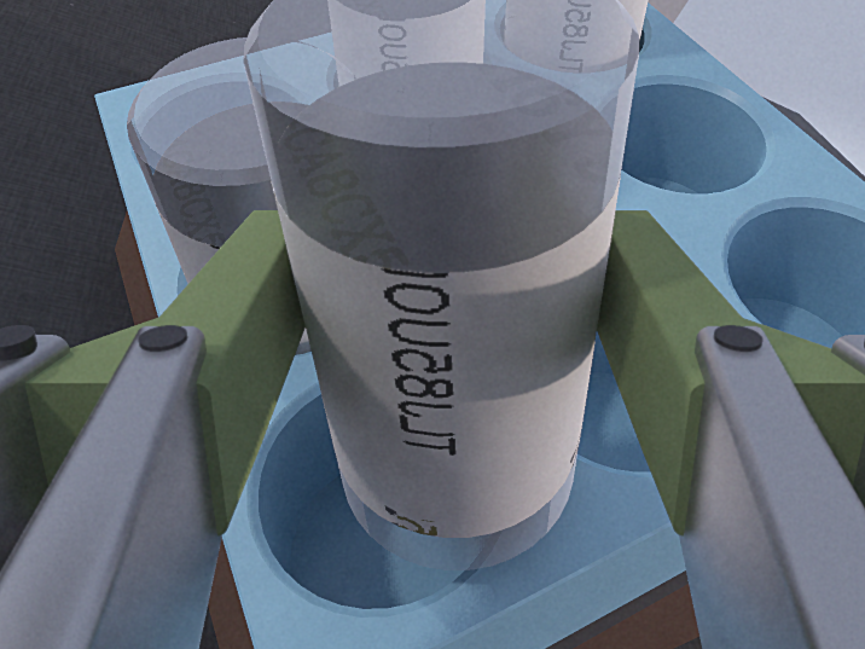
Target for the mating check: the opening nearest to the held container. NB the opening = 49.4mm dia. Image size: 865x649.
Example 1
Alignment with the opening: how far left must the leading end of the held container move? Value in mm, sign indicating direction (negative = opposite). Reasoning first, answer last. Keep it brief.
Leading end at (457, 461), opening at (379, 476)
Gap along the axis ≈ 3.5 mm
Pushed straight in, it lands at (457, 469)
Its miss has a component of 78.0 px right
Scale that way ≈ 4.94 px/mm
Offset = 78.0 / 4.94 = 15.8 mm
Answer: 15.8
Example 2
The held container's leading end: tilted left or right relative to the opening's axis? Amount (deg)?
right, 1°
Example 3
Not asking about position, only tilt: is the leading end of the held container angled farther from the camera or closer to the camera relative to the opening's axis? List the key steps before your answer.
Leading end at (457, 461)
50 mm back along its center line: (450, 288)
If it were straight, that would be at (459, 313)
The difference has a component of 26.0 px farther from the camera
At about 5.21 px/mm, that's 26.0 / 5.21 = 5.0 mm
Its tail end leans asin(5.0 / 50) = 6° that way, so its leading end points closer to the camera
Answer: closer
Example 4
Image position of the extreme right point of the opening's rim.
(500, 465)
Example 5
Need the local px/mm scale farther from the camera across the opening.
4.7
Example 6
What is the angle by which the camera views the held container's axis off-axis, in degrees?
31°
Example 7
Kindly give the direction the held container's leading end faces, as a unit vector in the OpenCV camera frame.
[0.03, 0.73, 0.68]
